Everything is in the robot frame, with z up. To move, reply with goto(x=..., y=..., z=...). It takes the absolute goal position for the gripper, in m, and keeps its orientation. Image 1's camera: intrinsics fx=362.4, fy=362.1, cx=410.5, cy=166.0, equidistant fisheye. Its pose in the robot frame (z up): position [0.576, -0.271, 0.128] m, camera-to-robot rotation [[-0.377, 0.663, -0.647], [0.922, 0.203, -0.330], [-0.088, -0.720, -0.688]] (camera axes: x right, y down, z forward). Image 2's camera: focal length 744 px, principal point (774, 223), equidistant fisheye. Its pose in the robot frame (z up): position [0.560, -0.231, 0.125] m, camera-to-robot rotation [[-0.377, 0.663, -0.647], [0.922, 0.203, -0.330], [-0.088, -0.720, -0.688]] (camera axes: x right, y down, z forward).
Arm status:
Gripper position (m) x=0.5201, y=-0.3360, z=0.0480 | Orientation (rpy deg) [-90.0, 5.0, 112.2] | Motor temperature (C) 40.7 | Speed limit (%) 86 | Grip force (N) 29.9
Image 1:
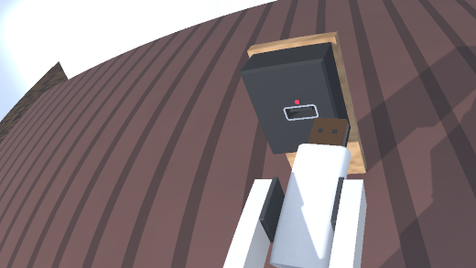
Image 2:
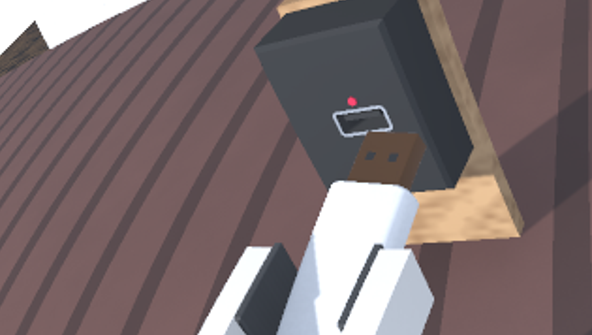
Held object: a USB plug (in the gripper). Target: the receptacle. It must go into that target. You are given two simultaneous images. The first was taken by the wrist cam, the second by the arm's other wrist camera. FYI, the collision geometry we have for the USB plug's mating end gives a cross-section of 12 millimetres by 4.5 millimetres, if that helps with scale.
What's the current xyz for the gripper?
x=0.5201, y=-0.3360, z=0.0480

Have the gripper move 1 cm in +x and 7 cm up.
goto(x=0.5301, y=-0.3360, z=0.1180)

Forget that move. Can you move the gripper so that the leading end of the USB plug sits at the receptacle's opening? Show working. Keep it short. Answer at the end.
Now at x=0.5201, y=-0.3360, z=0.0480
Move by x=-0.0057, y=-0.0200, z=-0.0032
x: 0.5201 - 0.0057 = 0.5144
y: -0.3360 - 0.0200 = -0.3560
z: 0.0480 - 0.0032 = 0.0448
Answer: goto(x=0.5144, y=-0.3560, z=0.0448)
